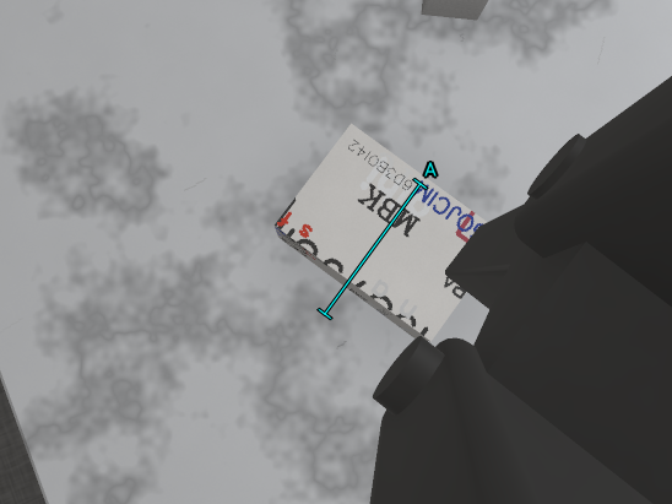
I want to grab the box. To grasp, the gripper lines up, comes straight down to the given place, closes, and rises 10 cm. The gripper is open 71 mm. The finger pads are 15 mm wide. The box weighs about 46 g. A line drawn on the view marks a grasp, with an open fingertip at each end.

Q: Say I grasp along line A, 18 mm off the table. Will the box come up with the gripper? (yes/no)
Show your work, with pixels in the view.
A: Open fingertips: (324, 313) and (420, 183)
Way in: clear.
The fingers overlap it by 28 mm from their tips.
Width at the pads: 51 mm
Once gripped, the pads press on it head-on.
Weight: about 46 g
Center of mass: (384, 236), 2 mm horizontally from the middle of where it's gripped
The pads can hold that.
Answer: yes
